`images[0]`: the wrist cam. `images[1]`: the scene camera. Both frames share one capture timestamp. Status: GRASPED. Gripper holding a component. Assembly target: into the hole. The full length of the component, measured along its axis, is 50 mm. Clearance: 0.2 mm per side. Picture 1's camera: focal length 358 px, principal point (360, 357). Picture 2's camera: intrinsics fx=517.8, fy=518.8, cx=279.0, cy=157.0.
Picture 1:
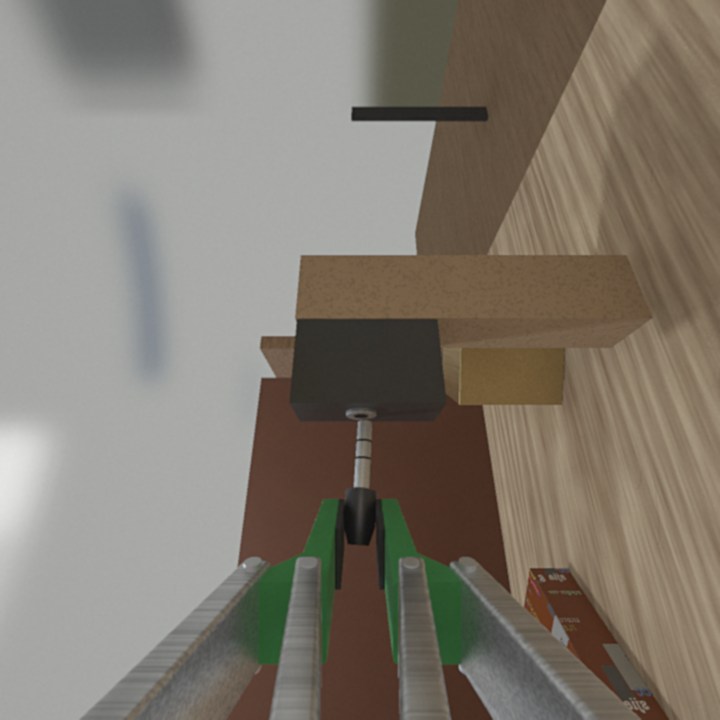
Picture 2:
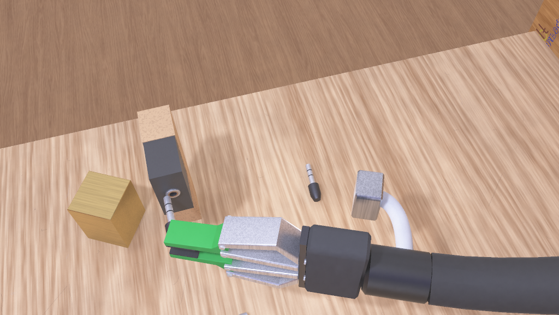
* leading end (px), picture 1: (365, 420)
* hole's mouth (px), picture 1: (361, 416)
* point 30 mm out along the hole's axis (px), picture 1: (361, 488)
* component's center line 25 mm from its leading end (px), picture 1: (362, 478)
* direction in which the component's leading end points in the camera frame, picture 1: [0.06, -0.89, 0.45]
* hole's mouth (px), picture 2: (173, 194)
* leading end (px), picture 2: (166, 197)
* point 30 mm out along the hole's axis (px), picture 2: (178, 223)
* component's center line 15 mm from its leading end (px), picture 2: (169, 210)
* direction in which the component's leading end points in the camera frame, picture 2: [-0.29, -0.75, 0.59]
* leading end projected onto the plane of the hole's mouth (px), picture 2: (166, 196)
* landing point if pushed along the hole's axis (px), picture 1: (365, 420)
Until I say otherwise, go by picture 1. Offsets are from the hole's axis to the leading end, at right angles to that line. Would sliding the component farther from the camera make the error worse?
Yes
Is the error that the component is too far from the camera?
Yes
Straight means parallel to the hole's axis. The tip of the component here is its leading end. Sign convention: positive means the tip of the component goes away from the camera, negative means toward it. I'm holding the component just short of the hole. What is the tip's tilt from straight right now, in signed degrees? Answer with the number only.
1.5
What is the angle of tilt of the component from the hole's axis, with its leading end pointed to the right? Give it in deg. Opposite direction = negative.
3.5
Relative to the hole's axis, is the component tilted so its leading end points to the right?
yes
